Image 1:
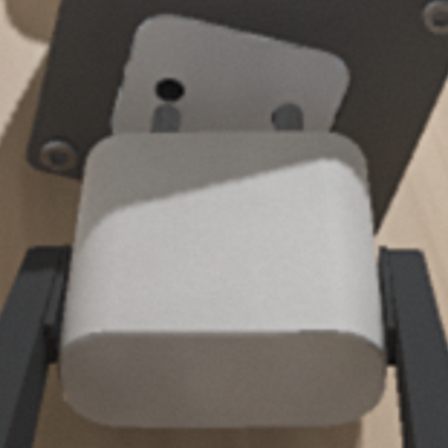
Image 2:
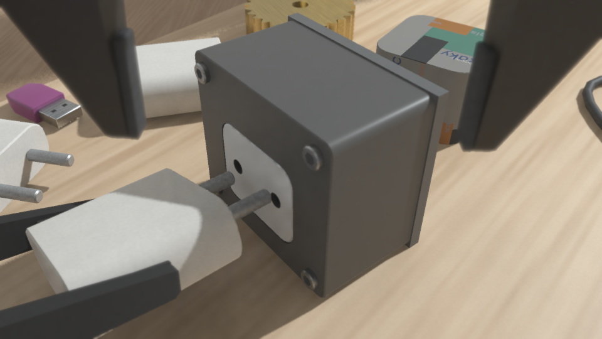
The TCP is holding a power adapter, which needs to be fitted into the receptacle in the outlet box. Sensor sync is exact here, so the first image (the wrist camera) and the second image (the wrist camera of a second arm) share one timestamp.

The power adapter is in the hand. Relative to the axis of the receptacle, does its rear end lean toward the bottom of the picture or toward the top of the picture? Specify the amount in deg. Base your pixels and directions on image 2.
0°

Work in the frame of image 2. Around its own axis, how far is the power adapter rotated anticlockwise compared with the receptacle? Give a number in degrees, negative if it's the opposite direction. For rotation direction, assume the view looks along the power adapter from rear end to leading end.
16

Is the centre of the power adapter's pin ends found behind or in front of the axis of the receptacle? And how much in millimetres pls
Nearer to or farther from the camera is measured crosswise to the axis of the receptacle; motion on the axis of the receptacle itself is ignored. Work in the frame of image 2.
0 mm

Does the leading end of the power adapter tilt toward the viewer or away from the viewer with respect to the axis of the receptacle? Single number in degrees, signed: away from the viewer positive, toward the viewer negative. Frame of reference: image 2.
1

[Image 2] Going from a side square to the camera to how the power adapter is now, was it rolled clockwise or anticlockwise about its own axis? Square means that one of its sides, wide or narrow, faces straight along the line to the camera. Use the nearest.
clockwise

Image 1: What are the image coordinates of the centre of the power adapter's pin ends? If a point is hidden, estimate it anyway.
[227, 112]

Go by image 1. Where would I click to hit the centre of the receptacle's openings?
[228, 104]

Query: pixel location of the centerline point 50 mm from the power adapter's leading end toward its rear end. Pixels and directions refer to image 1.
[222, 349]

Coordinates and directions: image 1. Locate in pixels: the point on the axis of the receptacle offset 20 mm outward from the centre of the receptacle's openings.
[223, 186]

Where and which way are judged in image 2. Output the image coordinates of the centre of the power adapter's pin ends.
[249, 185]

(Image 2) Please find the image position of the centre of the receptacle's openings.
[256, 182]

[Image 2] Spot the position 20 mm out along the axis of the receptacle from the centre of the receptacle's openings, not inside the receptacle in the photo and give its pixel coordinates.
[195, 212]

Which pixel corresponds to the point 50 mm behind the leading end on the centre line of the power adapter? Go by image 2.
[78, 270]

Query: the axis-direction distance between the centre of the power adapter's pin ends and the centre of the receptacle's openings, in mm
2 mm

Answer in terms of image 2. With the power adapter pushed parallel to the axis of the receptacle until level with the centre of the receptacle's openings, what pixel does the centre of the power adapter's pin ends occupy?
[255, 182]

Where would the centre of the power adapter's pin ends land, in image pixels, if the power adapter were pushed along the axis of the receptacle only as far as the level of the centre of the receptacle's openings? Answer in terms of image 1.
[228, 103]

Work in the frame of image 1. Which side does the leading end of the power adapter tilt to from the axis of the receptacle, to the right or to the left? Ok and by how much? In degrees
left, 1°

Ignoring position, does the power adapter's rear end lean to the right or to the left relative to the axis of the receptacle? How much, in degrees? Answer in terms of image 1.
right, 1°
